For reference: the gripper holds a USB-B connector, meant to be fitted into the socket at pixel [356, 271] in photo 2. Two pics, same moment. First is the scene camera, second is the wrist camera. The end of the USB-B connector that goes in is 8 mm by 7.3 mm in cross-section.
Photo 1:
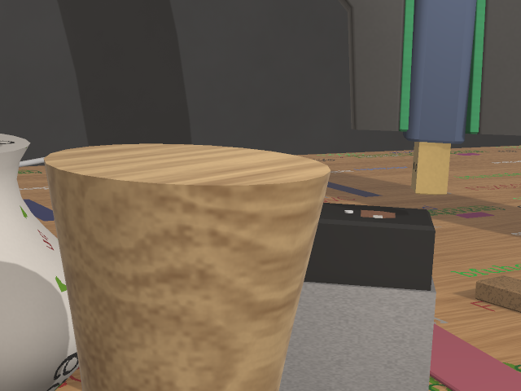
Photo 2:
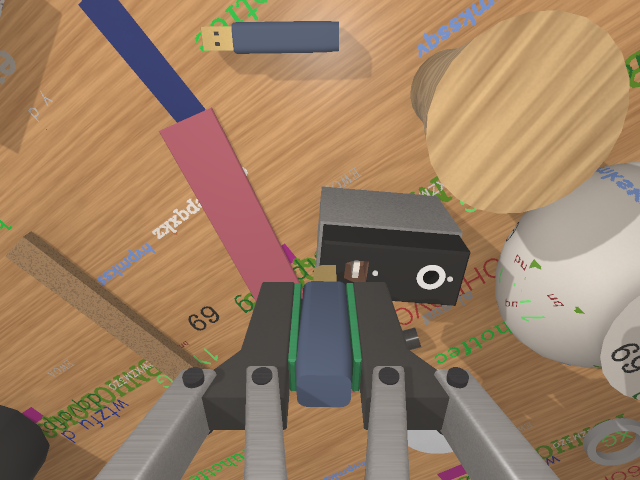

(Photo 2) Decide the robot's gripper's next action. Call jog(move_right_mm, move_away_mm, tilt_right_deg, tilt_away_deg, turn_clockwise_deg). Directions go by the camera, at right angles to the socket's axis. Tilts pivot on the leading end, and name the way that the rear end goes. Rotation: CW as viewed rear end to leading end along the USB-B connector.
jog(10.9, 3.2, 0, 0, 5)
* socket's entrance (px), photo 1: (378, 214)
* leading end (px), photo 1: (428, 192)
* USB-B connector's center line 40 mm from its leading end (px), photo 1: (443, 15)
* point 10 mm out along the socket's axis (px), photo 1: (380, 172)
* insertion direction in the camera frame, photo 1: [-0.05, 0.98, 0.17]
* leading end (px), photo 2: (324, 274)
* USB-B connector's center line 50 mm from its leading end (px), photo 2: (323, 387)
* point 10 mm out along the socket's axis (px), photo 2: (358, 286)
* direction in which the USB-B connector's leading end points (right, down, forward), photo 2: [0.02, -0.44, 0.90]
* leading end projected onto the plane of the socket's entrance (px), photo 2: (324, 265)
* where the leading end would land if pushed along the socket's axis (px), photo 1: (426, 218)
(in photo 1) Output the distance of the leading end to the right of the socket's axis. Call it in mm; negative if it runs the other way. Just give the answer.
11.3
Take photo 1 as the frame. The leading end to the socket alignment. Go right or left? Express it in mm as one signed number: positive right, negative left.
-11.3
